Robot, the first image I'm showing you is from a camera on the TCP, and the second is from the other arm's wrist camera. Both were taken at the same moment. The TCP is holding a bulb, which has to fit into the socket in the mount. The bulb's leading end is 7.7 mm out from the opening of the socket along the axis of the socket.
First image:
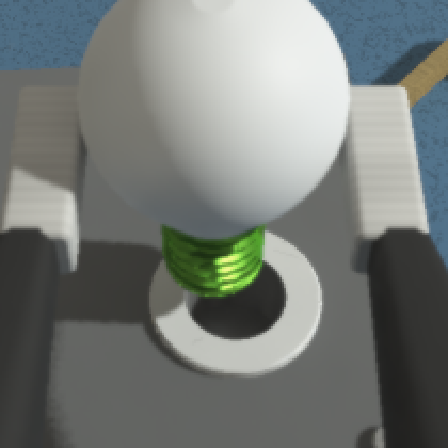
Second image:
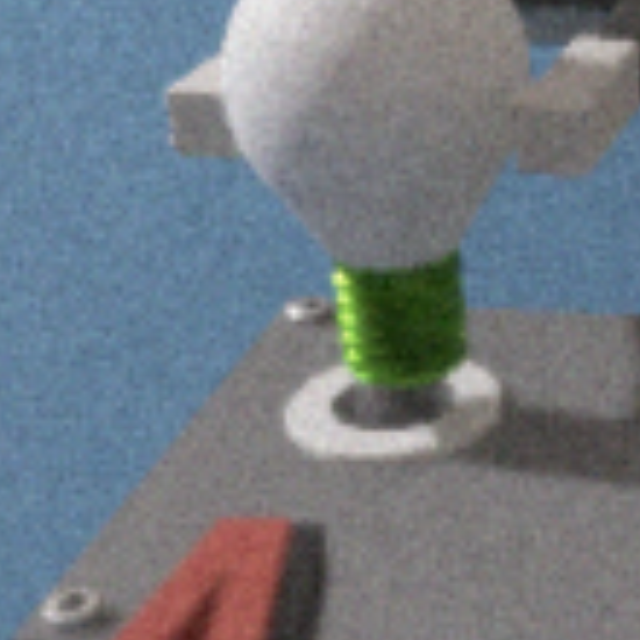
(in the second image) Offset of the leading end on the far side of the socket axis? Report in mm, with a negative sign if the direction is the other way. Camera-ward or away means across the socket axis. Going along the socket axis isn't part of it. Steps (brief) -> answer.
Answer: The second image: leading end at x=407, y=360, socket at x=394, y=400
The first image: leading end at x=213, y=256, socket at x=235, y=295
Let g be the gap along the axis, d the offset away from the second image's camera, and s the offset to the right in the second image
s ≈ 2.4 mm
In the second image it looks 5.0 mm out along the axis: 0.89 g + 0.46 d = 5.0
In the first image it looks 6.3 mm out along the axis: 0.53 g - 0.76 d - 0.37 s = 6.3
Solving: g = 7.7 mm, d = -4.1 mm
Answer: -4.1
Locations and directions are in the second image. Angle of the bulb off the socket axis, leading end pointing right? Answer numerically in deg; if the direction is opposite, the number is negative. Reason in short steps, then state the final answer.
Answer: Leading end at x=407, y=360
30 mm back along its center line: x=384, y=146
If it were straight, that would be at x=384, y=146
The difference has a component of 0.0 px left
At about 8.03 px/mm, that's 0.0 / 8.03 = 0.0 mm
Its tail end leans asin(0.0 / 30) = 0° that way
Answer: 0
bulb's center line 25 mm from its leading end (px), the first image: x=213, y=161
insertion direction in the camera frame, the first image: [0.00, 0.66, 0.76]
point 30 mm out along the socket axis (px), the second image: x=371, y=194
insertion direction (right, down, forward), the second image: [0.06, 0.90, 0.44]
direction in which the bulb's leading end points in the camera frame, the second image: [0.06, 0.90, 0.44]
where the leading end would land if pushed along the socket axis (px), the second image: x=413, y=412
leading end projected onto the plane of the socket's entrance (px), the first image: x=213, y=281
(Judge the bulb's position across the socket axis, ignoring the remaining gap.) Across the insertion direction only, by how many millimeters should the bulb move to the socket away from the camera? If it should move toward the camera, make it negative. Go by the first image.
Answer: -2.6 mm
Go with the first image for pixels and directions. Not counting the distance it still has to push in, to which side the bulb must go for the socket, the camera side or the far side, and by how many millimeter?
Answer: To the camera side, 2.6 mm.
